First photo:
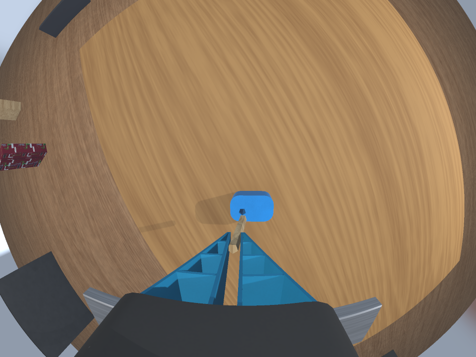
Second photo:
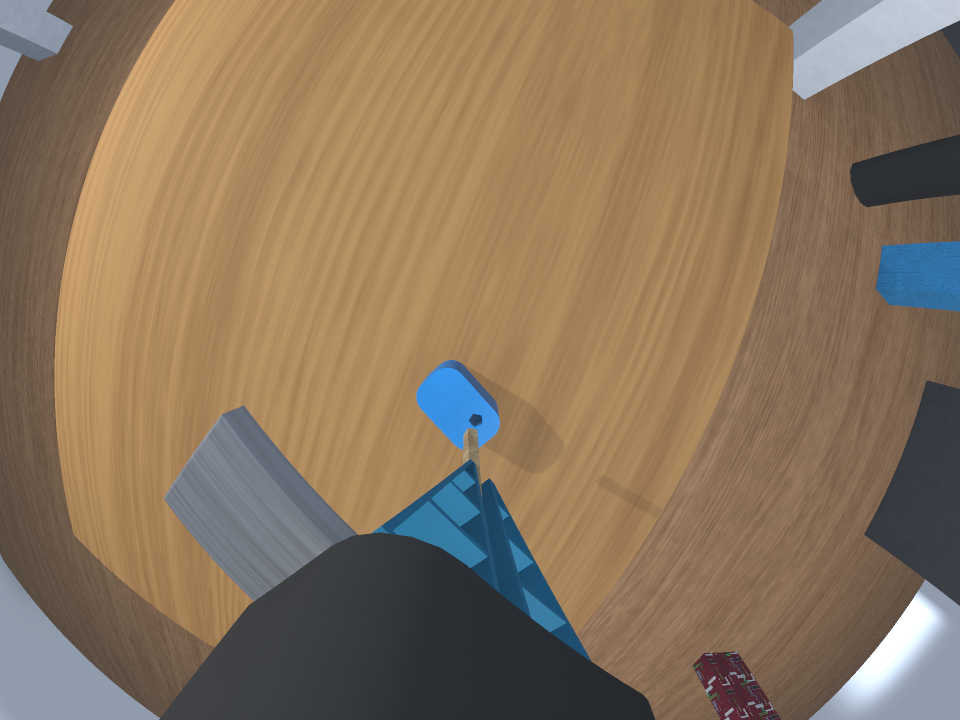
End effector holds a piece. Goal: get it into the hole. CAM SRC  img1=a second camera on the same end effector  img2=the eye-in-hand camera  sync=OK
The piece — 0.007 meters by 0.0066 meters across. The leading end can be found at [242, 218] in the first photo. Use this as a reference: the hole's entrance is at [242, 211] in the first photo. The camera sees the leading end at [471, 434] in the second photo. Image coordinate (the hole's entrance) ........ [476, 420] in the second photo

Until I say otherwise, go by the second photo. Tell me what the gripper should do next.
Tilt the piece's back end 2° to the left and 3° toward the viewer, pivoting on its leading end. Shift the piece 1.9 mm to the right and 0.6 mm away from the viewer. Then guide it straight in.
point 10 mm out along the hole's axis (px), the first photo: [241, 214]
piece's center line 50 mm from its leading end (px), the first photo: [235, 240]
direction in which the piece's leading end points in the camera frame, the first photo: [0.13, -0.11, 0.99]
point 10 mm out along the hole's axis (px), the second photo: [475, 426]
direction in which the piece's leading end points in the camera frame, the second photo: [-0.03, -0.20, 0.98]
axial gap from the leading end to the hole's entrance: 24.0 mm
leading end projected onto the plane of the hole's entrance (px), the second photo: [472, 418]
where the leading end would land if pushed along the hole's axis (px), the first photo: [243, 211]
